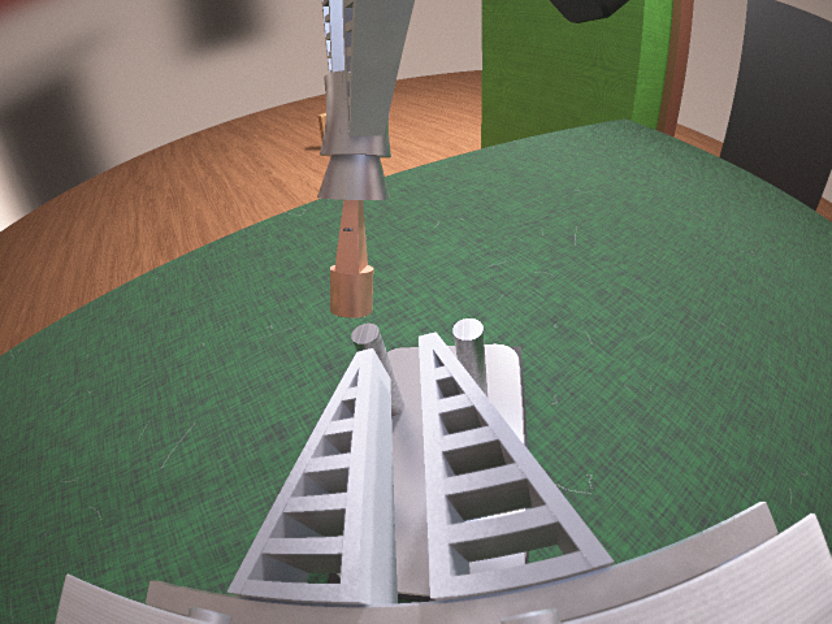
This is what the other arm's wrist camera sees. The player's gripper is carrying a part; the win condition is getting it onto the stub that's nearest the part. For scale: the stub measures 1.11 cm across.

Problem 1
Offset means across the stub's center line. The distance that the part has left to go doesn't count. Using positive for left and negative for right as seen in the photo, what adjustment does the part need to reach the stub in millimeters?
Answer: -1.8 mm
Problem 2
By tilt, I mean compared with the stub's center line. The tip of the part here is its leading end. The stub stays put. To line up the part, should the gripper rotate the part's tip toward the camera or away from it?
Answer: Rotate the tip 17° away from the camera.
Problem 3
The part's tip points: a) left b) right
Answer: a
